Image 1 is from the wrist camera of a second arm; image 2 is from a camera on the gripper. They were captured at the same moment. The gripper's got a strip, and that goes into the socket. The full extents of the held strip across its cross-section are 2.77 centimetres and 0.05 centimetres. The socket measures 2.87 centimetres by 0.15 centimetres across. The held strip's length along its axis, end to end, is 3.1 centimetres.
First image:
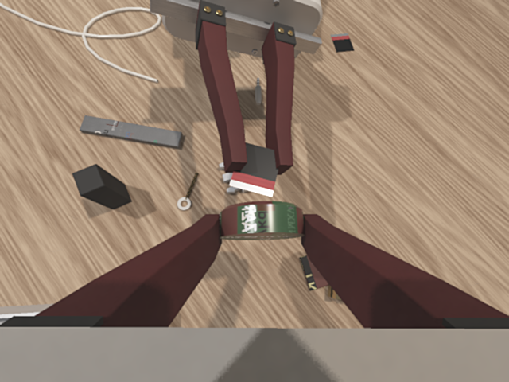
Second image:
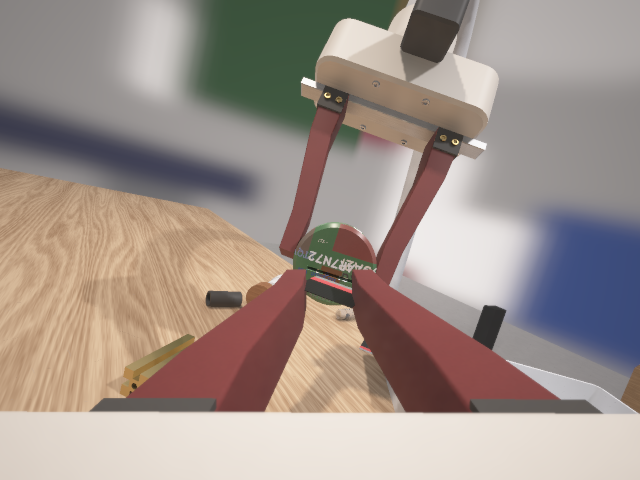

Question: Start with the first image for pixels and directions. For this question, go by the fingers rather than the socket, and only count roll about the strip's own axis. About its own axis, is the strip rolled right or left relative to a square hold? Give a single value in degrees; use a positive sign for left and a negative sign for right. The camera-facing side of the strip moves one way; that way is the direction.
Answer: 16
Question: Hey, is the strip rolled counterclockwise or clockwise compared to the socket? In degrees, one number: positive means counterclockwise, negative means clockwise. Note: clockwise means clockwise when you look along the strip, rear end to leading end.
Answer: 2
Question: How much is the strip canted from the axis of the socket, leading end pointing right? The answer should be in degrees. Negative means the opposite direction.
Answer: -15
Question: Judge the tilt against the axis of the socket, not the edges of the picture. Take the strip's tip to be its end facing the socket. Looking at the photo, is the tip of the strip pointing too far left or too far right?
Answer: It's pointing too far left.
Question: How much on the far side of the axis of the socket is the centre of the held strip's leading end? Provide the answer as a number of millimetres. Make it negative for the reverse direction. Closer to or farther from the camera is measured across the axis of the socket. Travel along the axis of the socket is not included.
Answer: 0
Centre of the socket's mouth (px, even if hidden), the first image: (260, 211)
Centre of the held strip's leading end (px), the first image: (250, 191)
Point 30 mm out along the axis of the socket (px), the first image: (258, 165)
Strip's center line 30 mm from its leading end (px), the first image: (261, 148)
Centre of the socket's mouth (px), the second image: (331, 275)
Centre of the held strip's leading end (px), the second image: (340, 284)
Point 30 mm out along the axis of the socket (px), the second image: (329, 289)
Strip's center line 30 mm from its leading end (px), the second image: (322, 296)
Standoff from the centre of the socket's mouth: 13 mm
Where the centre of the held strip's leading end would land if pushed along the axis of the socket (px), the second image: (340, 278)
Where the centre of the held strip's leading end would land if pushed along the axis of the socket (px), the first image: (251, 211)
